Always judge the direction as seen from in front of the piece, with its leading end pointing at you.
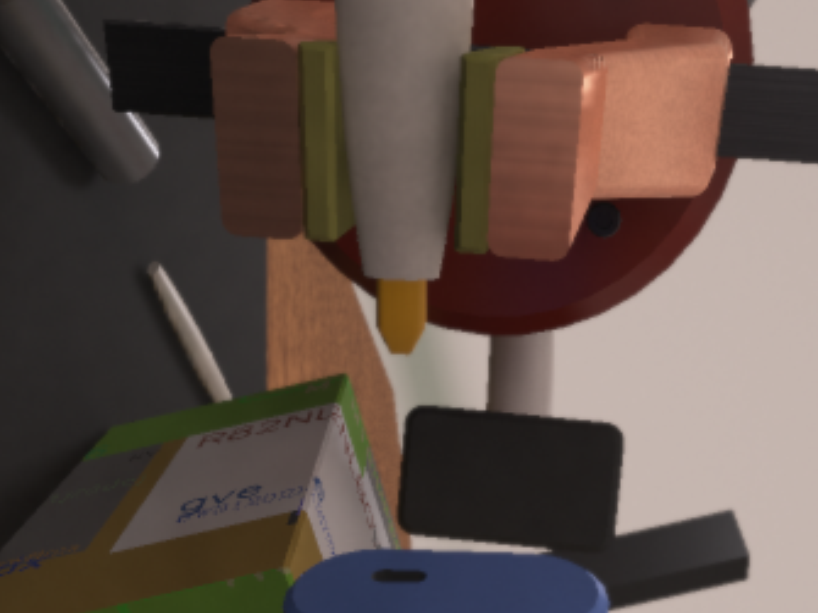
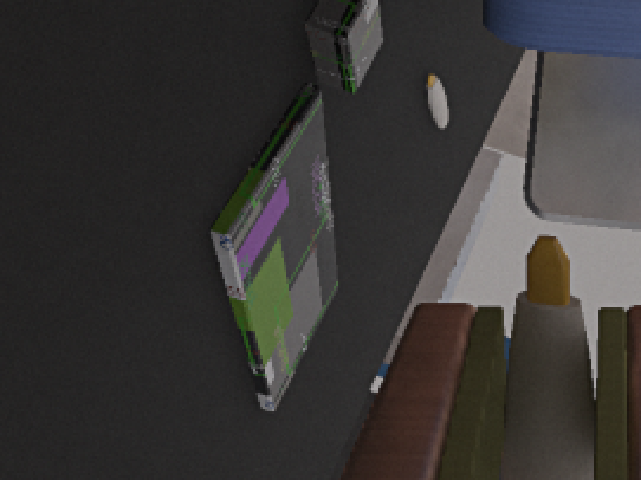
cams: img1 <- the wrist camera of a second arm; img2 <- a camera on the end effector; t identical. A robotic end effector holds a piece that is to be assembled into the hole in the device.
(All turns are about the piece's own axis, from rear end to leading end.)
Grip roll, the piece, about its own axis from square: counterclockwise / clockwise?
clockwise
